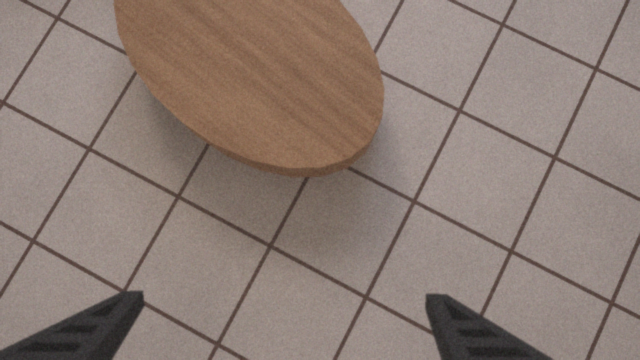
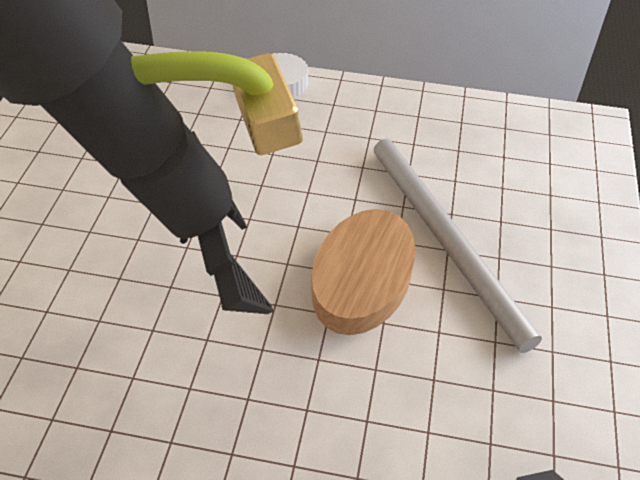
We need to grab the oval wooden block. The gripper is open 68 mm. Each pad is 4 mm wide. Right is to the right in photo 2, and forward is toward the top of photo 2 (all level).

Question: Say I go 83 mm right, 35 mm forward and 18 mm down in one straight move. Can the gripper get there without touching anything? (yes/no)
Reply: yes
